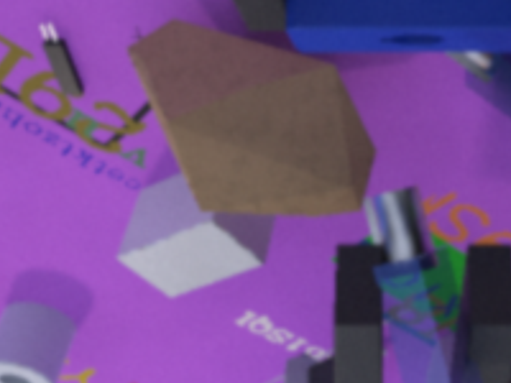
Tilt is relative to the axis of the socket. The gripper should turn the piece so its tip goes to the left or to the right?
So the tip goes to the right.
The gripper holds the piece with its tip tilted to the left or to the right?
The tip is tilted to the left.
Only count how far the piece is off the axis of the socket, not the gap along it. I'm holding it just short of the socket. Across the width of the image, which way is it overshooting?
To the left.
